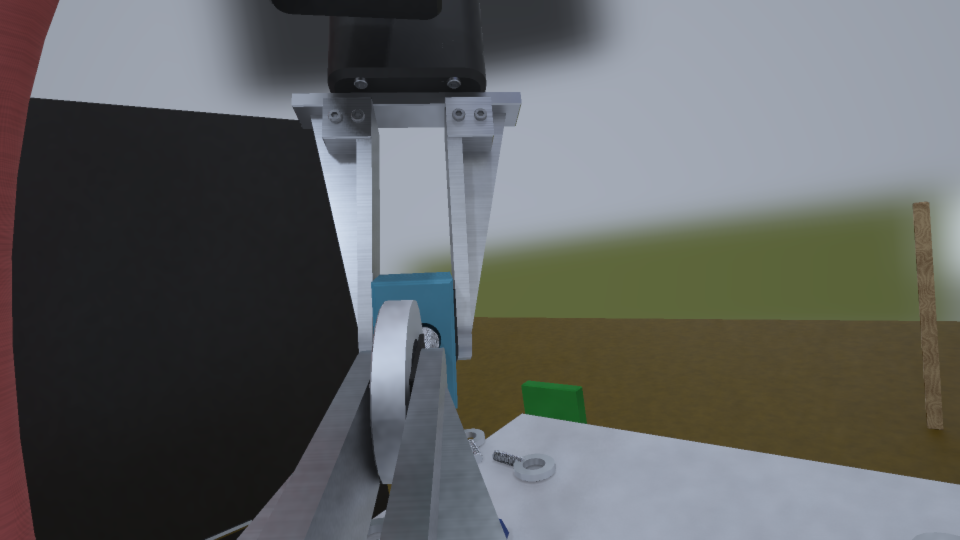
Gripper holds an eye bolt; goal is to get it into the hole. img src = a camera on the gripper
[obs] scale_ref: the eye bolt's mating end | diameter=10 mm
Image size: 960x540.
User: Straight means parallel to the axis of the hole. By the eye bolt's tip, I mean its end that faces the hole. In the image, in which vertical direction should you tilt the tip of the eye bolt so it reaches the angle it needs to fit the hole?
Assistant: Up

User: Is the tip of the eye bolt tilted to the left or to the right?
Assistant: The tip is tilted to the right.

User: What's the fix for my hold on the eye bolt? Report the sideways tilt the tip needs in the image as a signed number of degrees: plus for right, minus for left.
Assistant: -4.3°
